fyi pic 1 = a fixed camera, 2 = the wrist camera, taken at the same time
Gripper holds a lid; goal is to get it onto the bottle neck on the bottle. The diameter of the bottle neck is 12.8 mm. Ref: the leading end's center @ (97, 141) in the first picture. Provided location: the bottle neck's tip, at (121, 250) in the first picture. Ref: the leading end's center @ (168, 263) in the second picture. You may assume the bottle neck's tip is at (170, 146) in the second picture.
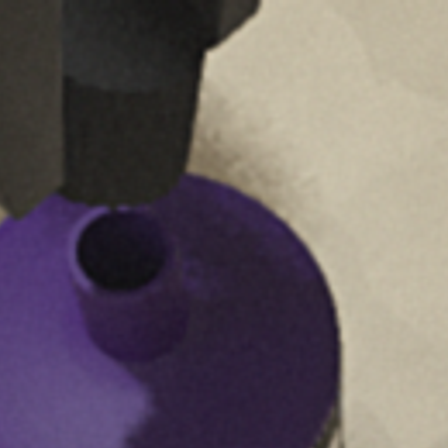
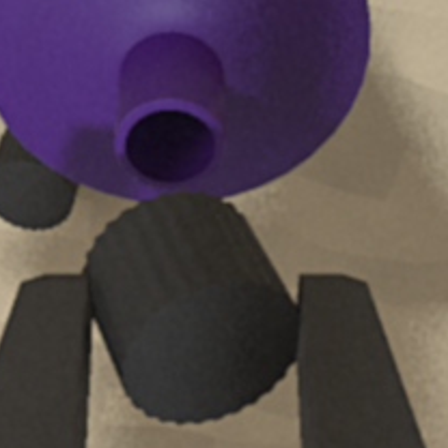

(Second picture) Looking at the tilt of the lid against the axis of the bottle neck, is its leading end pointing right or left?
left
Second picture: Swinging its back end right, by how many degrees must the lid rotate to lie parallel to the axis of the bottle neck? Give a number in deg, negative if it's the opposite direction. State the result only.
-18
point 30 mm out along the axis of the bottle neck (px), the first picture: (81, 80)
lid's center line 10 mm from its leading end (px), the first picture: (106, 61)
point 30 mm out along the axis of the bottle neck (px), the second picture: (166, 325)
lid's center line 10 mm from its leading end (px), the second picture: (198, 325)
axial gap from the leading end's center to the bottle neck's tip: 20 mm
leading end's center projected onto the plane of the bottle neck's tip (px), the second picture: (170, 148)
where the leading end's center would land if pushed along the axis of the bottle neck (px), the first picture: (123, 251)
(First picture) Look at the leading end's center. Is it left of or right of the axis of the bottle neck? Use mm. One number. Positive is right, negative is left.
0
